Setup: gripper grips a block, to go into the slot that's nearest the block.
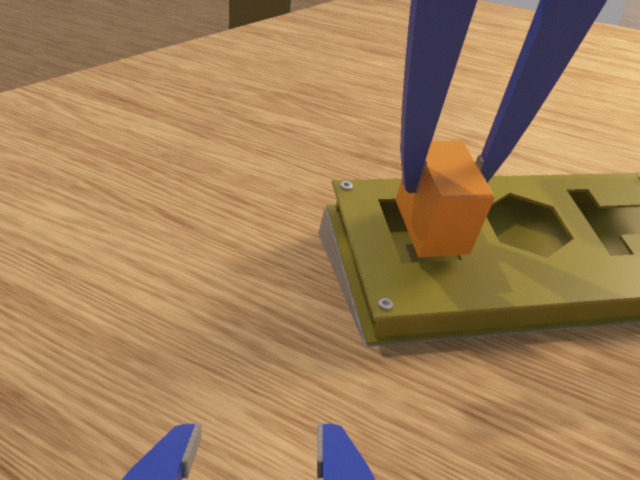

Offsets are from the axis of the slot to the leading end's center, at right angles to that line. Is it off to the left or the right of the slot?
right
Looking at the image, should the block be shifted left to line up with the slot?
Yes
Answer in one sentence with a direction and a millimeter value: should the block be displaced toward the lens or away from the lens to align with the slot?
It should be displaced 1.2 mm away from the lens.
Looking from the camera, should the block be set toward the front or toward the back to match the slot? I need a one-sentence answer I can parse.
It should be set toward the back.
